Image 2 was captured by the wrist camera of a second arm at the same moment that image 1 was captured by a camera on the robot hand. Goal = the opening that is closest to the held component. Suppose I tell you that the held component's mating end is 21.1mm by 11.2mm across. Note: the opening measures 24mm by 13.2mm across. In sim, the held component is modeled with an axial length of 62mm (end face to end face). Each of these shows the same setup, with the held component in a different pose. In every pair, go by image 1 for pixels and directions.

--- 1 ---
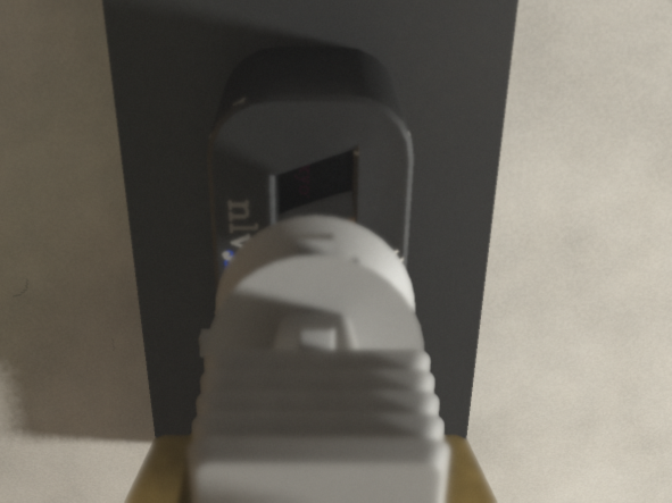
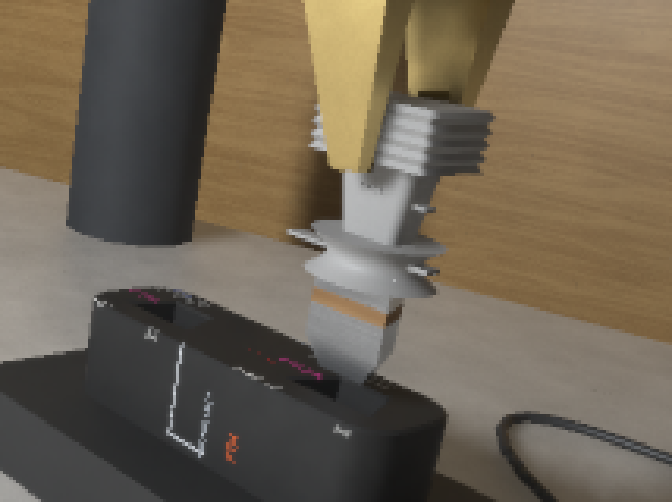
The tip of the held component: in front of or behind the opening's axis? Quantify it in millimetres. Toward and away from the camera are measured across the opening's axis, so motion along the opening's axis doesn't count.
0.0 mm
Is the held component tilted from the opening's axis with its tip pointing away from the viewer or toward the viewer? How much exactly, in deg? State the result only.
0 degrees
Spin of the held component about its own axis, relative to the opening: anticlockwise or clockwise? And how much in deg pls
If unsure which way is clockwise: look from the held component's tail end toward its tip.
0 degrees
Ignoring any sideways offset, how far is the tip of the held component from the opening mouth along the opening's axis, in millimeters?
4.5 mm

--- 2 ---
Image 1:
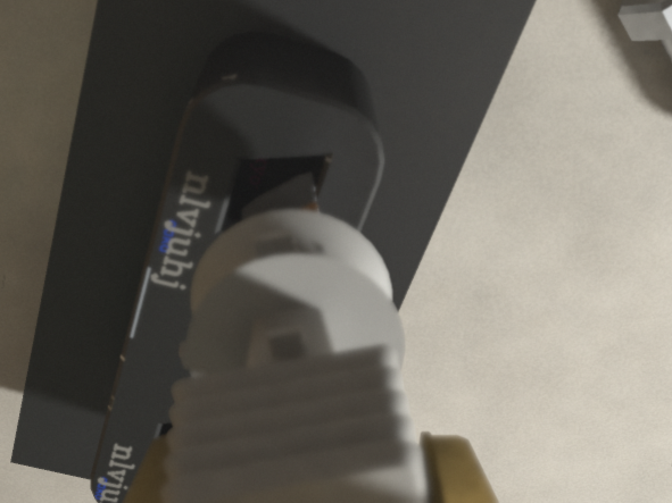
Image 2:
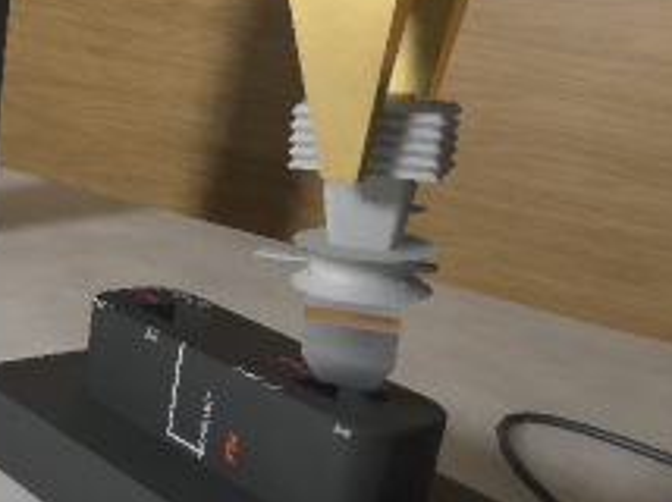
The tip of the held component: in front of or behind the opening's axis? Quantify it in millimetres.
In front, 1.7 mm
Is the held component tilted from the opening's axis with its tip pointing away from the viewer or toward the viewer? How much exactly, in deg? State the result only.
Toward, 4 degrees
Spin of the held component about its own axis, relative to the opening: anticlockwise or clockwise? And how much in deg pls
Anticlockwise, 26 degrees
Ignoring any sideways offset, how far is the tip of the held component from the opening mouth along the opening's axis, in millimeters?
3.7 mm
